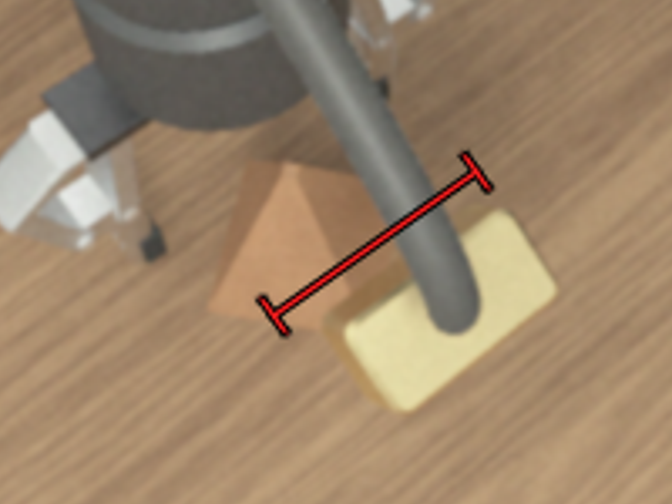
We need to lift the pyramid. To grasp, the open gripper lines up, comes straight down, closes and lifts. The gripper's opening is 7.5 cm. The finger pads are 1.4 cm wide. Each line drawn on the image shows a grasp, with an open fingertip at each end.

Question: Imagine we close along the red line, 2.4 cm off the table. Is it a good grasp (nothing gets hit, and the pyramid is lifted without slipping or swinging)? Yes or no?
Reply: No
